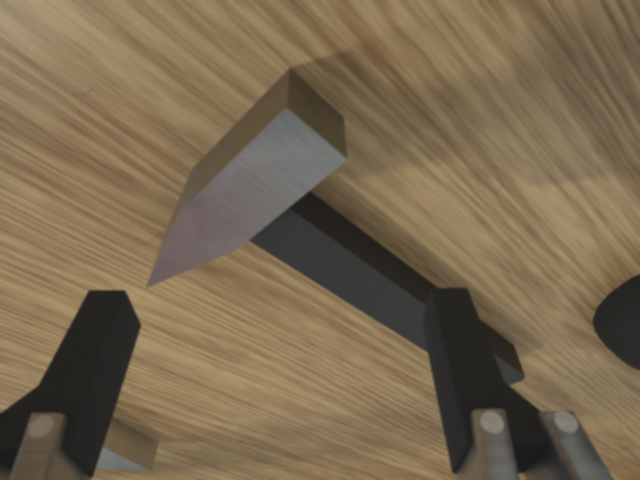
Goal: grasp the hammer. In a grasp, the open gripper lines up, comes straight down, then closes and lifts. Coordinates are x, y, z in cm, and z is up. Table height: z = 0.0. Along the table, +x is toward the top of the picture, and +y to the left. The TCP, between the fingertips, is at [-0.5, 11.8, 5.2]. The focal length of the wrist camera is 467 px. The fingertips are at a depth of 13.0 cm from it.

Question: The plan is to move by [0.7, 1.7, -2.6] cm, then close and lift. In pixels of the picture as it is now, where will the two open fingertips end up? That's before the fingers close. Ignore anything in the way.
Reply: [95, 226] and [360, 224]

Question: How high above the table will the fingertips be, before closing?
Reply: 2.6 cm

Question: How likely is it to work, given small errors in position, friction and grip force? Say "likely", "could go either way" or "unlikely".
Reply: unlikely

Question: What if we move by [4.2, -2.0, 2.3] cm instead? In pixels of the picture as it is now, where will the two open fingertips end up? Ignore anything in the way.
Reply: [148, 270] and [596, 267]

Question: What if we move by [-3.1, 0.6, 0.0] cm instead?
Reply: [142, 366] and [392, 364]
